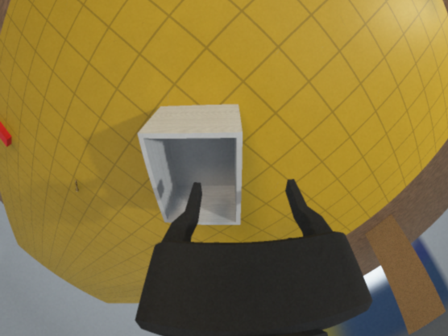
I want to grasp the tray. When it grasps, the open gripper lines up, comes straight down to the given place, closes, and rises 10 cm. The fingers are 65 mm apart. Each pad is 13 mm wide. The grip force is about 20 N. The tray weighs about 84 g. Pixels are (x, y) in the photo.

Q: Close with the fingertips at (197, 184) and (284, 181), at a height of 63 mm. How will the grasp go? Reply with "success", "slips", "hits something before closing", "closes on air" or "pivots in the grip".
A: closes on air
